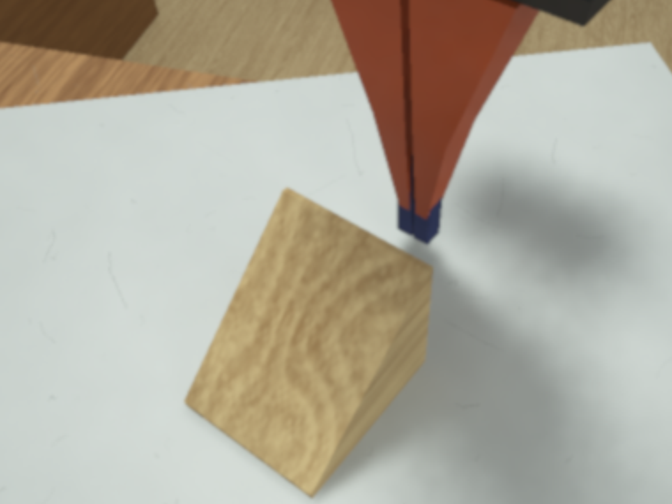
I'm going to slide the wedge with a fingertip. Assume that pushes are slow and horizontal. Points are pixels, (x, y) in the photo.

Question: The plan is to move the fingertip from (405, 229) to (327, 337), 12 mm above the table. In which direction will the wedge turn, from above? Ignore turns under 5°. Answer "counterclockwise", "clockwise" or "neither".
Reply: neither
